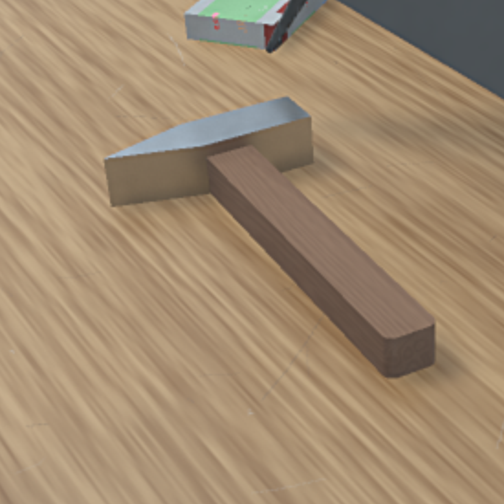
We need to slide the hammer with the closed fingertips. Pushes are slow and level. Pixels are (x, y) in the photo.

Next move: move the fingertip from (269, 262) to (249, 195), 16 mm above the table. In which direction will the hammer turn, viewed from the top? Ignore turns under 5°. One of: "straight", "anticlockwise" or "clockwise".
anticlockwise
